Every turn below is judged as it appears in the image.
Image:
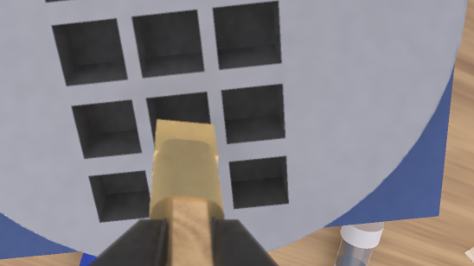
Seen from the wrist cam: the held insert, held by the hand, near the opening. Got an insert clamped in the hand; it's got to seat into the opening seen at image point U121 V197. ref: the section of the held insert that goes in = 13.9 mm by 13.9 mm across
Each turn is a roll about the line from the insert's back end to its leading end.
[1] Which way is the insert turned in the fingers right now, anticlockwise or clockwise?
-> Clockwise
